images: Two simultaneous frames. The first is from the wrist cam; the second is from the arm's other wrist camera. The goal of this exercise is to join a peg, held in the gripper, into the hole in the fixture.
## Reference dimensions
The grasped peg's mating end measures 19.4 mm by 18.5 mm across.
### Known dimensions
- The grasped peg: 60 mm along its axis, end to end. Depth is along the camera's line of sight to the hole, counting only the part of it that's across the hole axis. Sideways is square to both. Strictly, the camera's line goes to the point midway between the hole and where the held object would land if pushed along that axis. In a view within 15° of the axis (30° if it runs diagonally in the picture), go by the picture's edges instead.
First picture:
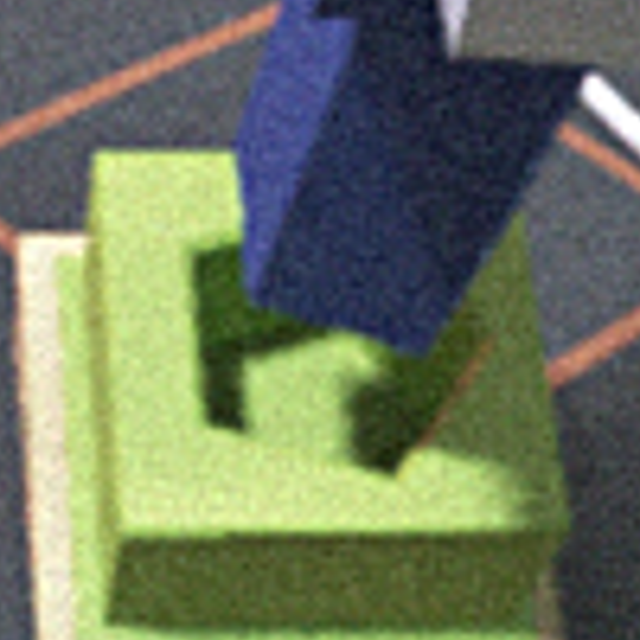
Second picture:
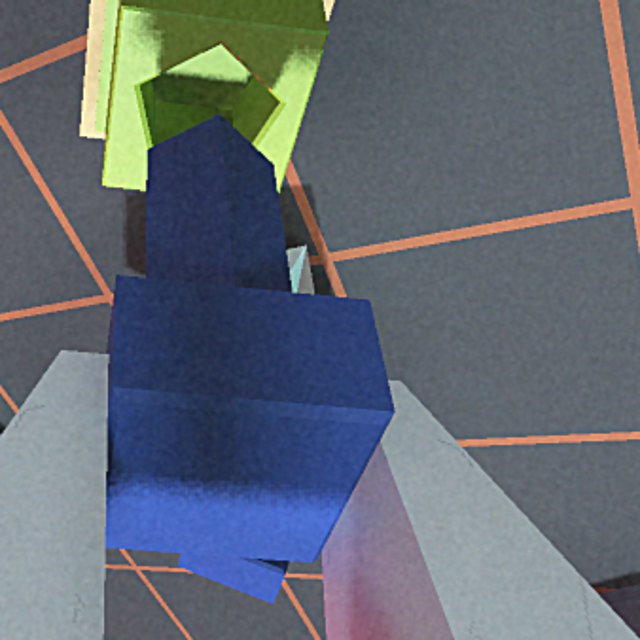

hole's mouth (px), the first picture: (330, 332)
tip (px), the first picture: (360, 227)
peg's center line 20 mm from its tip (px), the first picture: (437, 56)
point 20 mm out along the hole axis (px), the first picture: (379, 186)
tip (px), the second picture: (206, 174)
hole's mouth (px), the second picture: (206, 116)
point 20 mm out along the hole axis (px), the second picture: (209, 197)
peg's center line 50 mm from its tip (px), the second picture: (223, 424)
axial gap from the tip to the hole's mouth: 1.4 cm
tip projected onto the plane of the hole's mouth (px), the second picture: (204, 117)
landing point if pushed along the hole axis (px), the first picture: (326, 329)
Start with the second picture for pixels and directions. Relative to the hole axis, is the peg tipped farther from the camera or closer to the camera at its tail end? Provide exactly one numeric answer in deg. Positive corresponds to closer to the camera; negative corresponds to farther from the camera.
3.6
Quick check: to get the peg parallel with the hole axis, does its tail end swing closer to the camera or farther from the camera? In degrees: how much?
farther, 3.6°
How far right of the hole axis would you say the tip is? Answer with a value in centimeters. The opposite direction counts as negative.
0.0
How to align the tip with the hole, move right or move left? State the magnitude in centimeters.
0.0 cm
